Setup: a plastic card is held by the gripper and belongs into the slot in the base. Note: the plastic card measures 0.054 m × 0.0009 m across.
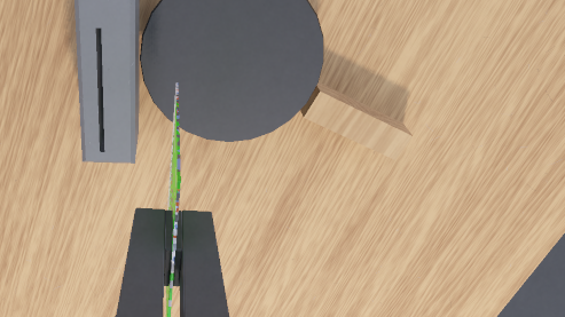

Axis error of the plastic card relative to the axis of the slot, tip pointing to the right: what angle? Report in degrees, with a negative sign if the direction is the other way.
0.5

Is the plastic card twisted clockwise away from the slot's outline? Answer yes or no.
Yes

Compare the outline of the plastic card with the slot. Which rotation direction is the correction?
Counterclockwise

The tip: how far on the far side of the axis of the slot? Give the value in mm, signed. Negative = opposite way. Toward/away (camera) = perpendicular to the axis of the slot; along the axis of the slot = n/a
10.4

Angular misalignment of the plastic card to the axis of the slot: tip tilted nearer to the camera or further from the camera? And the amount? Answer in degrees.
further, 4.2 degrees

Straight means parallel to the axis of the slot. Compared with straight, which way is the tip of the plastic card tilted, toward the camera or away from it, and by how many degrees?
Away from the camera, 4.2°
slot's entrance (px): (100, 93)
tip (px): (172, 146)
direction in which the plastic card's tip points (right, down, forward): [-0.06, -0.44, 0.90]
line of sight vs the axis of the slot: 23.5 degrees
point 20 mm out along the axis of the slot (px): (95, 113)
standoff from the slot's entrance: 18.7 mm
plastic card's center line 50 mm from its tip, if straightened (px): (172, 215)
